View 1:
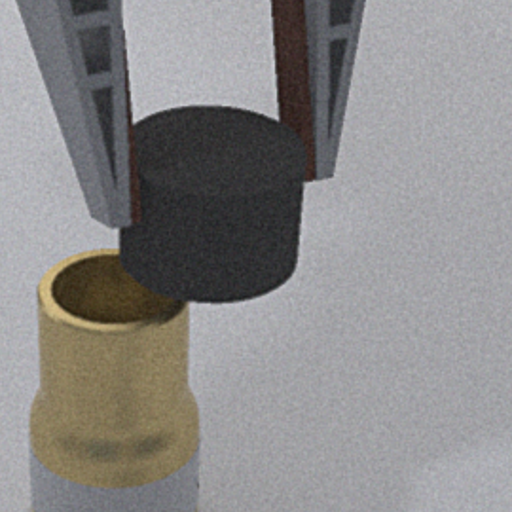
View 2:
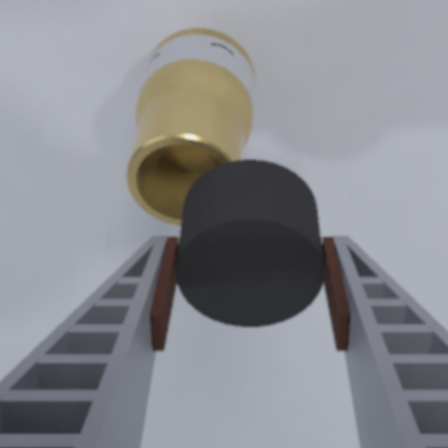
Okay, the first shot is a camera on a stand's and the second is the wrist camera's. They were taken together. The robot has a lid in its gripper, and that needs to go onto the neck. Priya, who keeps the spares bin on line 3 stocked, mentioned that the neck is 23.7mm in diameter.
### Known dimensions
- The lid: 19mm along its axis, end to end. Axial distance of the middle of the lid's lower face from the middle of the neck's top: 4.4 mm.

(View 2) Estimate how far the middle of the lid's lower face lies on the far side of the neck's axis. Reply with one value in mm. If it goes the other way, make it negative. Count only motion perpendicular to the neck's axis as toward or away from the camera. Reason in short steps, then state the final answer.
View 2: leading end at (250, 214), neck at (182, 183)
View 1: leading end at (207, 255), neck at (113, 288)
Let g be the gap along the axis, d the offset away from view 2's camera, and s the offset to the right in view 2
s ≈ 14.6 mm
In view 2 it looks 3.6 mm out along the axis: 0.6 g + 0.8 d - 0.06 s = 3.6
In view 1 it looks 5.0 mm out along the axis: 0.83 g - 0.53 d + 0.18 s = 5.0
Solving: g = 4.3 mm, d = 2.3 mm
Answer: 2.3
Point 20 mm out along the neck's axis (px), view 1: (112, 177)
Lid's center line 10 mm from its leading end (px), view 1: (211, 199)
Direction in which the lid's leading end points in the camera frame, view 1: [-0.05, 0.83, 0.56]
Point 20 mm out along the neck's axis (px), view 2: (171, 247)
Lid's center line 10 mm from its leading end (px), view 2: (250, 246)
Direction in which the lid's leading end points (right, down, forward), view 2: [0.00, -0.65, 0.76]
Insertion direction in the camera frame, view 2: [0.04, -0.66, 0.75]
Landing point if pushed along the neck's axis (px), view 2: (251, 201)
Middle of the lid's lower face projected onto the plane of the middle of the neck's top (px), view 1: (207, 278)
